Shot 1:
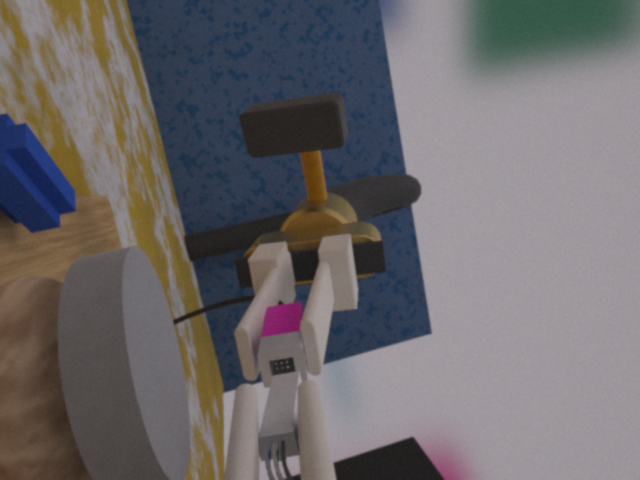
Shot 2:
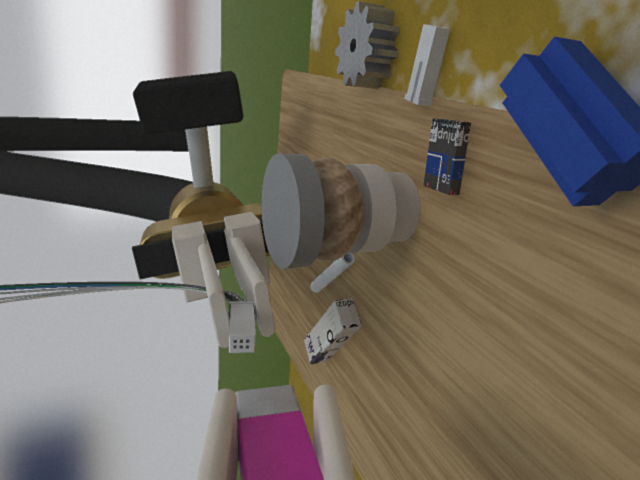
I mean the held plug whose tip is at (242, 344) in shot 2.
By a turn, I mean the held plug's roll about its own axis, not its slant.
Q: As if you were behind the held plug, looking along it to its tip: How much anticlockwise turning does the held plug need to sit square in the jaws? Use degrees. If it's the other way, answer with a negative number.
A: -12
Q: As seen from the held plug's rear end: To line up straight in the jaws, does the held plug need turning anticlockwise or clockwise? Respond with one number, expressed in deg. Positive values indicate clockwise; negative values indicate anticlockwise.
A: 12
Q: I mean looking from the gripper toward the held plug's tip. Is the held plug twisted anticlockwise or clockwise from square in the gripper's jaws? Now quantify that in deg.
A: anticlockwise, 12°
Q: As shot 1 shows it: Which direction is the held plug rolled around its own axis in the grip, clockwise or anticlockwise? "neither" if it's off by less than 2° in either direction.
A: anticlockwise
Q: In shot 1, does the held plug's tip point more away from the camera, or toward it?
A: away
